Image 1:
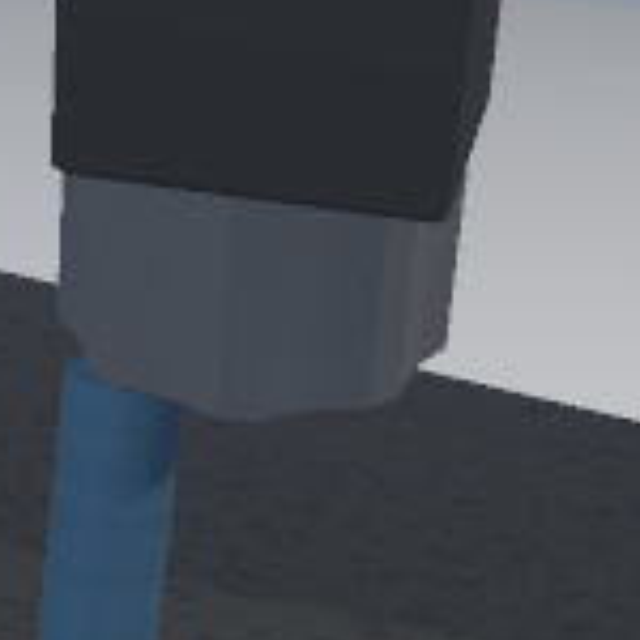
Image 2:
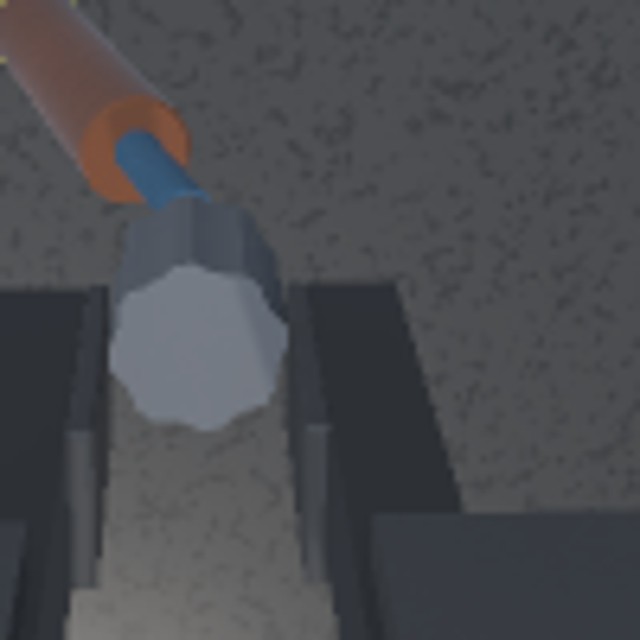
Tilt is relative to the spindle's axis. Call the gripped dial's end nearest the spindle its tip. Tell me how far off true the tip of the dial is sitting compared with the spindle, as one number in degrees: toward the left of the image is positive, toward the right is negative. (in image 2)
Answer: -14°
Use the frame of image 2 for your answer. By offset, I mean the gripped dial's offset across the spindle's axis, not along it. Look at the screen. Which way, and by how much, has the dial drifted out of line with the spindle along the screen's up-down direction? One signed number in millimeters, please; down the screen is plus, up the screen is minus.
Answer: +5 mm
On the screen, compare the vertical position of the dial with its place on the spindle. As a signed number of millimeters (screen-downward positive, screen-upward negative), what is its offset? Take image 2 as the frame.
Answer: +5 mm
